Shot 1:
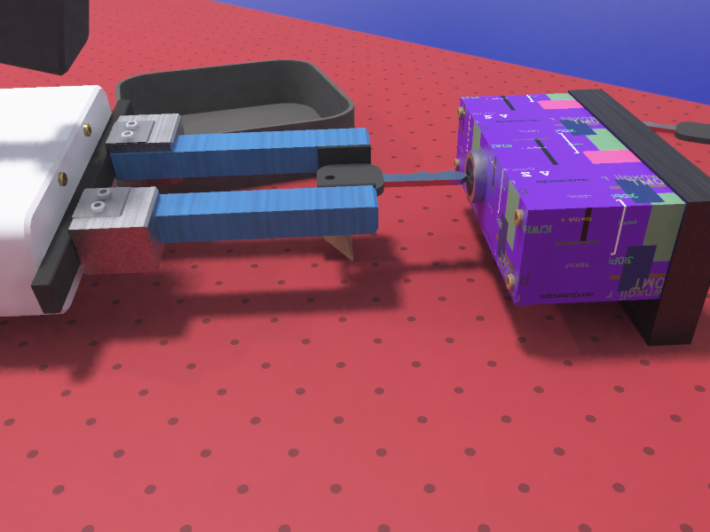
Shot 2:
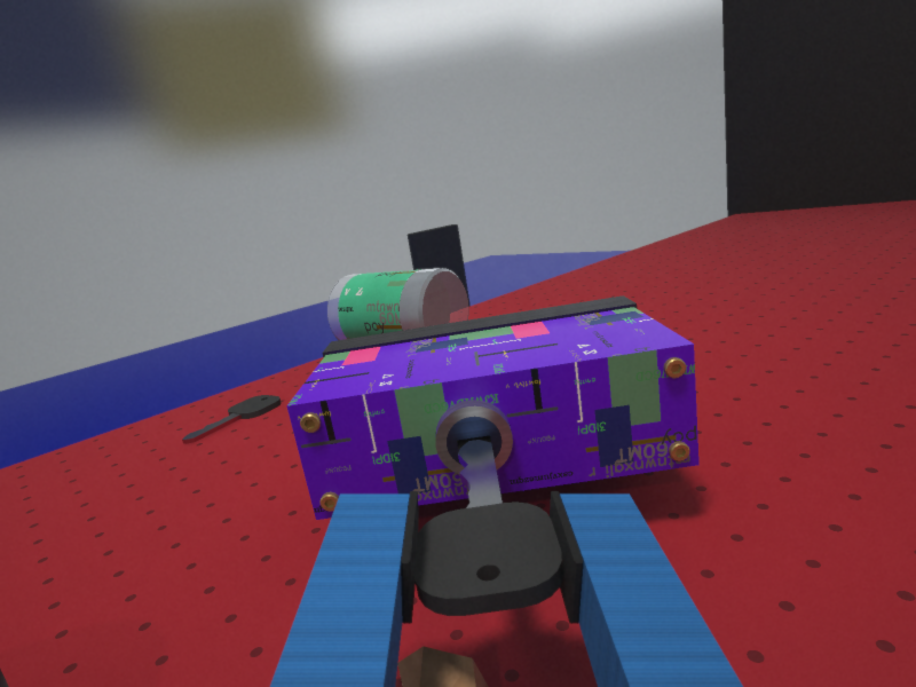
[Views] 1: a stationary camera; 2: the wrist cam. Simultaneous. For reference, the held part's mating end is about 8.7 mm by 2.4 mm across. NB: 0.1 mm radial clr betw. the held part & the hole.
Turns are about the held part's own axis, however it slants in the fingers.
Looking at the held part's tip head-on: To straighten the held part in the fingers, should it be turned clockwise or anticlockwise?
anticlockwise
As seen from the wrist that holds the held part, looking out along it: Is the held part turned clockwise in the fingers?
no
